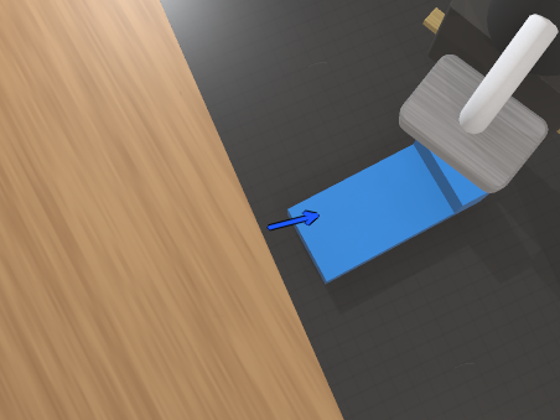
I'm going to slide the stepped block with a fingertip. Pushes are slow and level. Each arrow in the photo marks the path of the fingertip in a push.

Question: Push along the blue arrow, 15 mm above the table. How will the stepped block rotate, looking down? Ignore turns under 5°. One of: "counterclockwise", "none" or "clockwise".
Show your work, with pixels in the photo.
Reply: The push goes from [269, 227] to [315, 215].
In the photo, it goes mostly right.
The center of mass is at [400, 196].
The push's line passes through the center of mass.
Pushing right, through the center of mass, slides it with almost no turn.
Answer: none
